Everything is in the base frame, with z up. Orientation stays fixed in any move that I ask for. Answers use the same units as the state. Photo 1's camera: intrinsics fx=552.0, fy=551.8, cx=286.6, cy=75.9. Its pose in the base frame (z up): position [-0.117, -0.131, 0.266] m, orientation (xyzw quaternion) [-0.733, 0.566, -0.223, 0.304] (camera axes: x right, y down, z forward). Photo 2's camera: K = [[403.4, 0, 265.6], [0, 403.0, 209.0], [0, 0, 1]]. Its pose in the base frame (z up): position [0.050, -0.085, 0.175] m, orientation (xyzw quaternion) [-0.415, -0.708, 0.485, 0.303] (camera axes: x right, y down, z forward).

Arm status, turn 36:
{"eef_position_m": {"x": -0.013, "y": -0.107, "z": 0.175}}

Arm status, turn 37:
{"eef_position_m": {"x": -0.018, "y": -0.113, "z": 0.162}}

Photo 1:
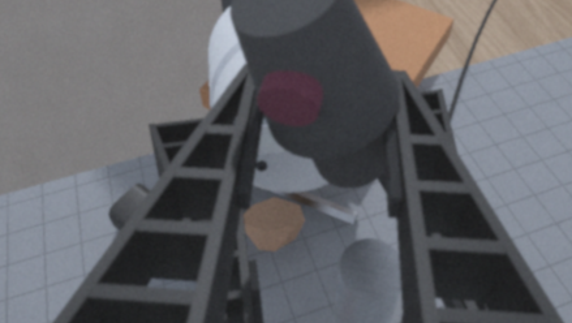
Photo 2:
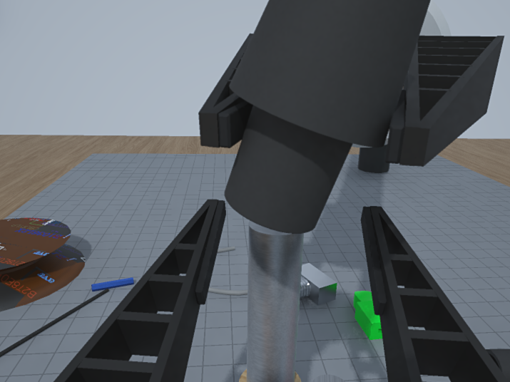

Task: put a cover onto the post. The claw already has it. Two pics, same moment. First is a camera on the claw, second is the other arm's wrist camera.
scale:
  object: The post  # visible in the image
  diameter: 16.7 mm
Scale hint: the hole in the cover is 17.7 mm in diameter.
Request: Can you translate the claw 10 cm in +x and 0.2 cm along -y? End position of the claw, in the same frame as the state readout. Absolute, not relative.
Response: {"x": 0.082, "y": -0.115, "z": 0.162}
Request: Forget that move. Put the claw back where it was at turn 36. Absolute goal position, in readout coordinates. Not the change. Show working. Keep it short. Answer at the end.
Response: Now at {"x": -0.018, "y": -0.113, "z": 0.162}
Move by {"x": 0.005, "y": 0.006, "z": 0.013}
x: -0.018 + 0.005 = -0.013
y: -0.113 + 0.006 = -0.107
z: 0.162 + 0.013 = 0.175
So: {"x": -0.013, "y": -0.107, "z": 0.175}
